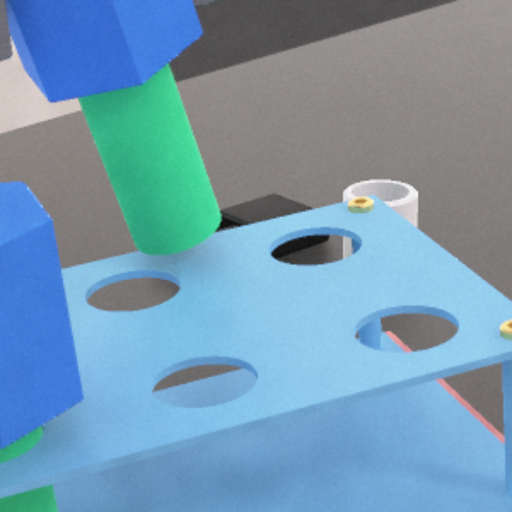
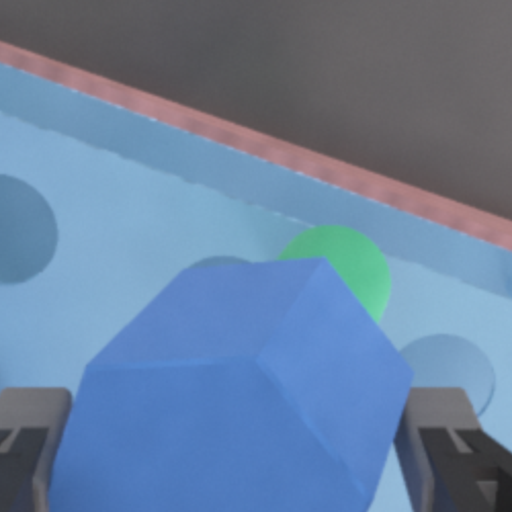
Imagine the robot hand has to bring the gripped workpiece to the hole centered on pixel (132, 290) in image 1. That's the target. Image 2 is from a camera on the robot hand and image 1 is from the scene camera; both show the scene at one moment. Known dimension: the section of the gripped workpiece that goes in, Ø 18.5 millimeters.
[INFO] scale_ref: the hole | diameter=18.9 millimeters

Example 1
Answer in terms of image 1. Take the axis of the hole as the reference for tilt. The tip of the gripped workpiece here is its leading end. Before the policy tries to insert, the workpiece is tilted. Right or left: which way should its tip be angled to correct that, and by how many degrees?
Left, 11 degrees
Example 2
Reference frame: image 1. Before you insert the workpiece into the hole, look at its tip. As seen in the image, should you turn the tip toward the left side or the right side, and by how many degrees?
The left side, 11 degrees
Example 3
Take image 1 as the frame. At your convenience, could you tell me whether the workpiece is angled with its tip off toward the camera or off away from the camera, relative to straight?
Away
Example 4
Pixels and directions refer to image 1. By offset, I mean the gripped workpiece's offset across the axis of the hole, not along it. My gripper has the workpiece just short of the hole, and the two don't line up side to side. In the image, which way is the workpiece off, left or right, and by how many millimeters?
Right, 10.6 mm
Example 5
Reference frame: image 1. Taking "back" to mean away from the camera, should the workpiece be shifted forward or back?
forward
